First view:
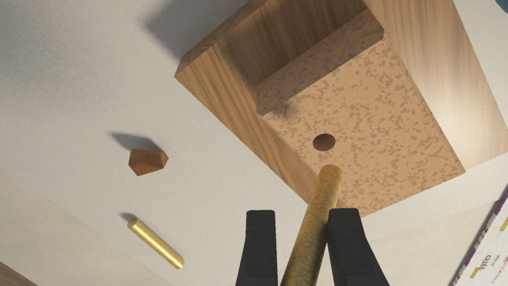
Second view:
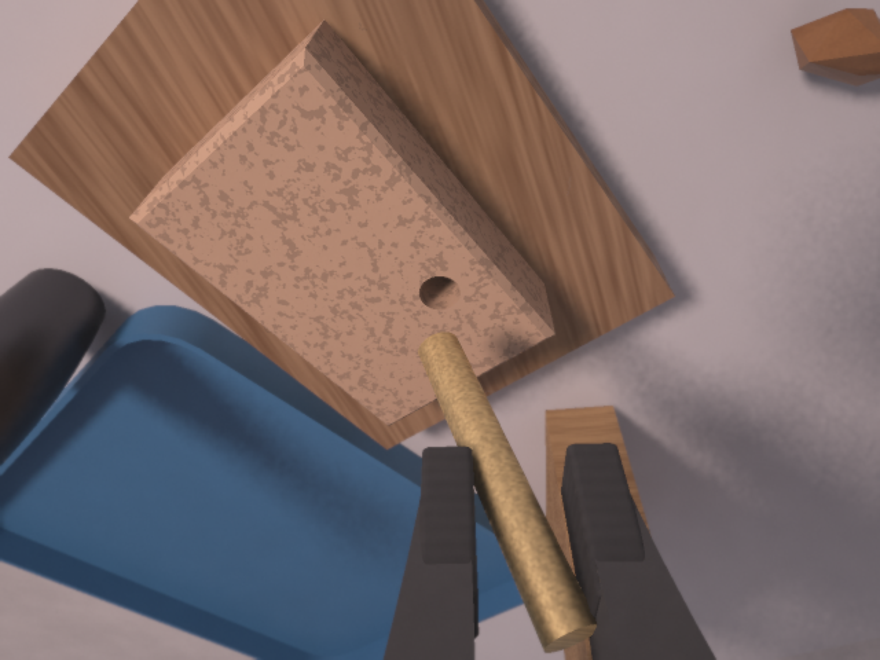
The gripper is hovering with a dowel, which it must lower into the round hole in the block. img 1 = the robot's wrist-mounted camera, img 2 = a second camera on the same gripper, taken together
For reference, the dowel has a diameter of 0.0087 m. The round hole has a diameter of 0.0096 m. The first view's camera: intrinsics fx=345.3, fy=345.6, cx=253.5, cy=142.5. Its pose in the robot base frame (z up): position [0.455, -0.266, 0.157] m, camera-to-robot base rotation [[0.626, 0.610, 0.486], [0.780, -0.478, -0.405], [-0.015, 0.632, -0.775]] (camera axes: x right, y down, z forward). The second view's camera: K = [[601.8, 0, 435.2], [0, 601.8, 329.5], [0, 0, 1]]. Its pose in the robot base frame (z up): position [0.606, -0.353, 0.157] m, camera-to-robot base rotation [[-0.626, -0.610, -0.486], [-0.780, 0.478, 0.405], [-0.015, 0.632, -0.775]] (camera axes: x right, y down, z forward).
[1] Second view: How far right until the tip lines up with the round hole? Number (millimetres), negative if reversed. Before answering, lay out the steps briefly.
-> Tip at (438, 347), round hole at (439, 293)
Gap along the axis ≈ 18.9 mm
Pushed straight in, it lands at (439, 293)
Its miss has a component of 0.5 px left
Scale that way ≈ 4.35 px/mm
Offset = 0.5 / 4.35 = 0.1 mm
=> 0.1

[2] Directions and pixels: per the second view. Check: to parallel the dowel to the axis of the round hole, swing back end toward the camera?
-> yes

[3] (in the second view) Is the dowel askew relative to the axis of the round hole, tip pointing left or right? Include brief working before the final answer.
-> Tip at (438, 347)
50 mm back along its center line: (545, 580)
If it were straight, that would be at (434, 578)
The difference has a component of 114.9 px right
At about 6.83 px/mm, that's 114.9 / 6.83 = 16.8 mm
Its back end leans asin(16.8 / 50) = 20° that way, so its tip points left
=> left
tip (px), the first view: (331, 174)
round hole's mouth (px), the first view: (324, 142)
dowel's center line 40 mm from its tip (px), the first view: (307, 253)
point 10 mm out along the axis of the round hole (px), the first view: (327, 158)
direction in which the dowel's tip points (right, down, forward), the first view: [0.35, -0.49, 0.80]
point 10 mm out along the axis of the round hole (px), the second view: (439, 320)
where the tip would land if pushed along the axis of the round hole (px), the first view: (324, 142)
